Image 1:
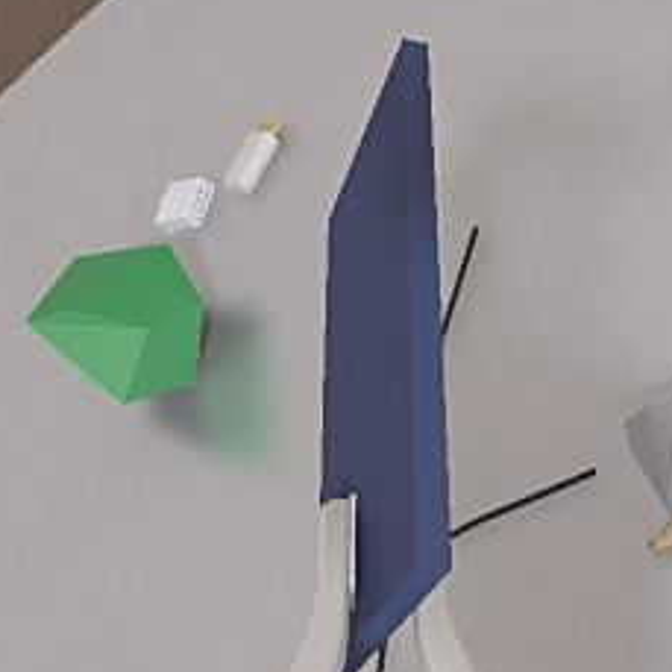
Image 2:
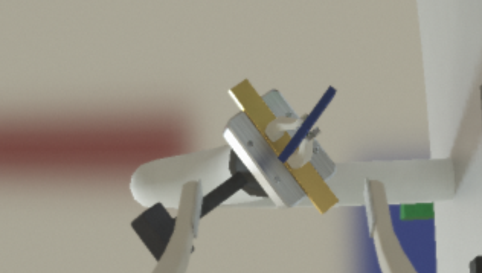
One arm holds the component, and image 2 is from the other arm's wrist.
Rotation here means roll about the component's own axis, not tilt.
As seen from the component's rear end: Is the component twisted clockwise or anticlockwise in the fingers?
Clockwise
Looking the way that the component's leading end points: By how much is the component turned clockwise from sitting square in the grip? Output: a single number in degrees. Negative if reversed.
17
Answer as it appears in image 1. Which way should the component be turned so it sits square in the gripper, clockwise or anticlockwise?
Anticlockwise
